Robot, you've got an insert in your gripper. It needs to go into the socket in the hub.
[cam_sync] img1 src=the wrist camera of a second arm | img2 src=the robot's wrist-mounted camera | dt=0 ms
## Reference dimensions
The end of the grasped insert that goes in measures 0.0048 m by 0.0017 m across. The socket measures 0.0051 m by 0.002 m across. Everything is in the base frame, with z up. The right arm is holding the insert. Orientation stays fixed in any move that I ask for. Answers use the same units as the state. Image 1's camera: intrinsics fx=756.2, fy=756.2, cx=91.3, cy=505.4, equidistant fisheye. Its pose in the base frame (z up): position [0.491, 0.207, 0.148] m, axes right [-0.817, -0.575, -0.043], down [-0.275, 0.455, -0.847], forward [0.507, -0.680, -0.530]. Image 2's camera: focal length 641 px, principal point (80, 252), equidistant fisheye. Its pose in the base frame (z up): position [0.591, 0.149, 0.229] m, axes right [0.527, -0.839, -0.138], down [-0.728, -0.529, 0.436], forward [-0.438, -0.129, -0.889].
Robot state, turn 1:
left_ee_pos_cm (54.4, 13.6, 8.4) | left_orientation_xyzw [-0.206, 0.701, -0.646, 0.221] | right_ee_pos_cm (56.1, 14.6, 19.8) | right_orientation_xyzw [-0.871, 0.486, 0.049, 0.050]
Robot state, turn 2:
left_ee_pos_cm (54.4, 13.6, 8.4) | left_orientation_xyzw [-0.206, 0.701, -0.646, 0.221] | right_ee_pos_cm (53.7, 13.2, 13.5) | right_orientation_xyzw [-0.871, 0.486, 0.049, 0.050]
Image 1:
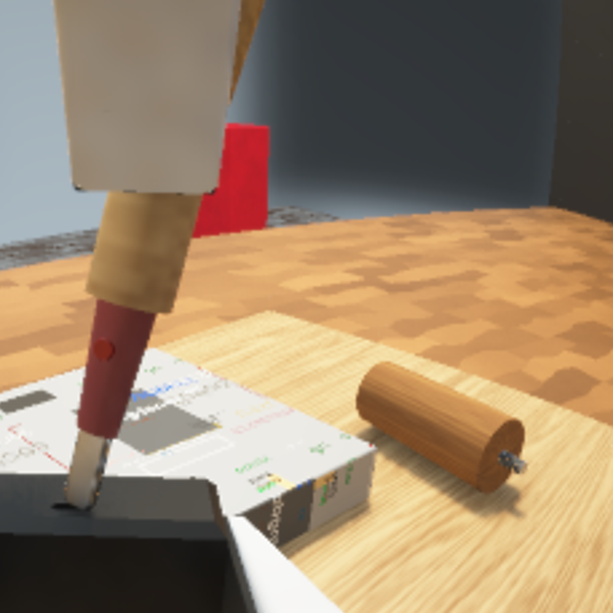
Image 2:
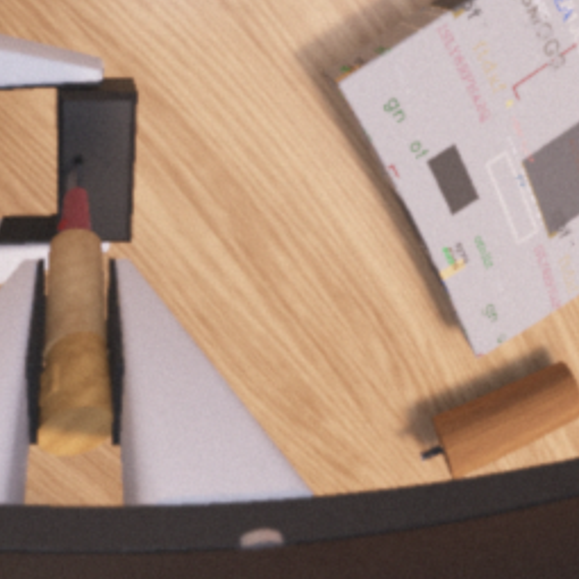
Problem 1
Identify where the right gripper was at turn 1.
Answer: (56.1, 14.6, 19.8)
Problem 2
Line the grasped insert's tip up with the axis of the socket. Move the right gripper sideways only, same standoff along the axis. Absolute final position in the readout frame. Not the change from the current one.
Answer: (53.8, 13.2, 13.5)
